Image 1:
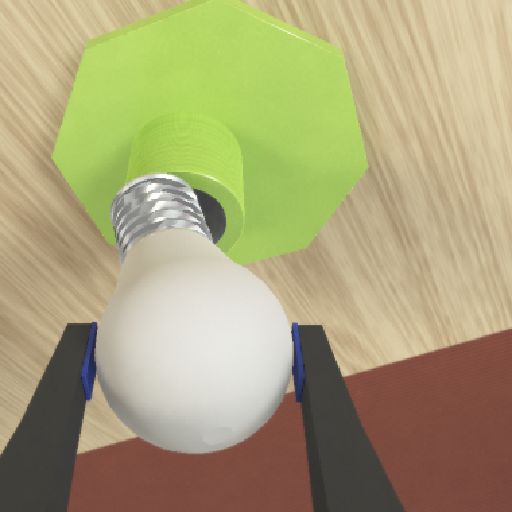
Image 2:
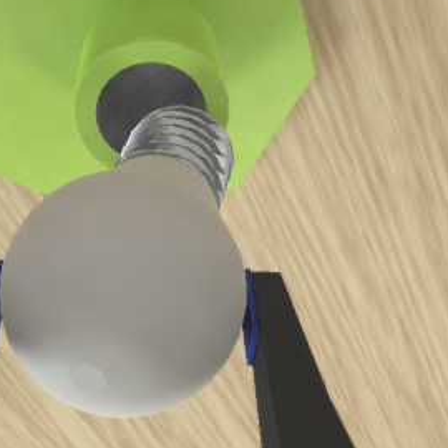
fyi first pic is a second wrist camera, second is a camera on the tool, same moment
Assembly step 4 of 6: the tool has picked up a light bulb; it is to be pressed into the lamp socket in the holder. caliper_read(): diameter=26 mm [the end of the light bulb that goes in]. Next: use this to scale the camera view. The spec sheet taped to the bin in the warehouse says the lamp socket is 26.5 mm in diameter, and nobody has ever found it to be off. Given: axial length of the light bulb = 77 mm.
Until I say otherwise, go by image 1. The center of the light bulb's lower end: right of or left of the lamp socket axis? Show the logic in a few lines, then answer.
Leading end at (154, 207), lamp socket at (182, 222)
Gap along the axis ≈ 3.0 mm
Pushed straight in, it lands at (154, 201)
Its miss has a component of 29.6 px left
Scale that way ≈ 3.37 px/mm
Offset = 29.6 / 3.37 = 8.8 mm
Answer: left
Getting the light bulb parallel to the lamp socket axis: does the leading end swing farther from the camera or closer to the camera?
closer
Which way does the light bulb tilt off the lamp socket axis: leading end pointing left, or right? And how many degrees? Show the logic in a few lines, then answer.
Leading end at (154, 207)
50 mm back along its center line: (190, 337)
If it were straight, that would be at (139, 343)
The difference has a component of 50.2 px right
At about 4.26 px/mm, that's 50.2 / 4.26 = 11.8 mm
Its back end leans asin(11.8 / 50) = 14° that way, so its leading end points left
Answer: left, 14 degrees
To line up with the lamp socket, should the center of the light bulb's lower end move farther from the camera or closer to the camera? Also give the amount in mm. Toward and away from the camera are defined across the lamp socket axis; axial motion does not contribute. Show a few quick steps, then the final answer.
Image 1: leading end at (154, 207), lamp socket at (182, 222)
Image 2: leading end at (182, 151), lamp socket at (151, 114)
Let g be the gap along the axis, d the offset away from image 1's camera, and s the offset to the right in image 1
s ≈ -8.8 mm
In image 1 it looks -3.7 mm out along the axis: 0.65 g + 0.76 d + 0.03 s = -3.7
In image 2 it looks 8.9 mm out along the axis: 0.45 g - 0.88 d - 0.16 s = 8.9
Solving: g = 2.9 mm, d = -7.0 mm
Answer: farther, 7.0 mm
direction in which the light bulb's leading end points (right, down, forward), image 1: [-0.23, -0.71, 0.67]
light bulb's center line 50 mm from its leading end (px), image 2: (129, 277)
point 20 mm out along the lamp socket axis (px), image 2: (151, 156)
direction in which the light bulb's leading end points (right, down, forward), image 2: [0.25, -0.56, 0.79]
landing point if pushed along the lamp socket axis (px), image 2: (181, 145)
